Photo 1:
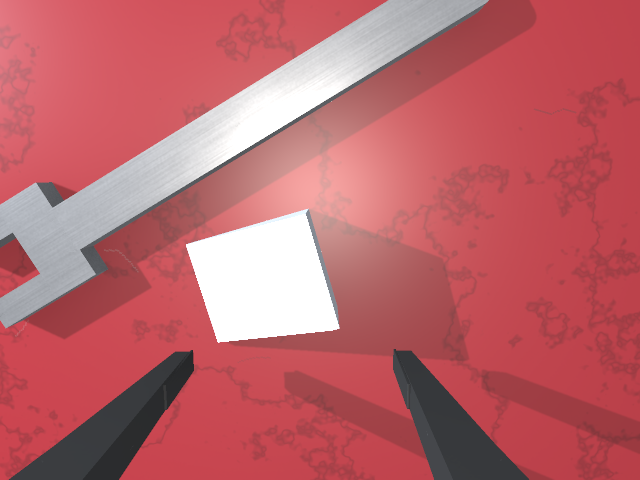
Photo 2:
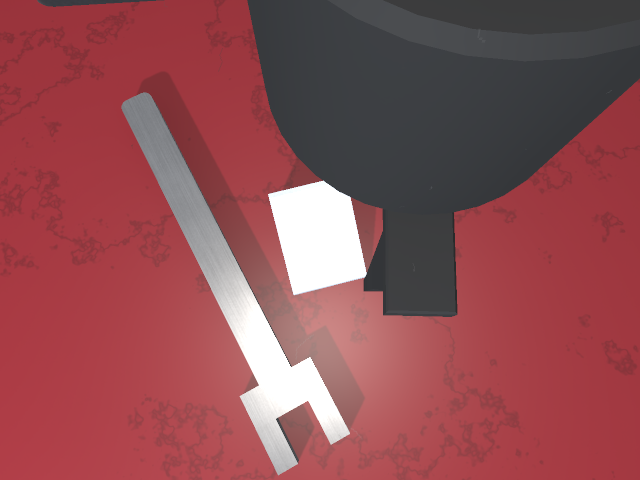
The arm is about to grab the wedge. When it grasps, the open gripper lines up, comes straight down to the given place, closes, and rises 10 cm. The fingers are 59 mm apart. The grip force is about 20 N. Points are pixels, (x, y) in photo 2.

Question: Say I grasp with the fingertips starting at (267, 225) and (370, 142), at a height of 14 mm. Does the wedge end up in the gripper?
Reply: No
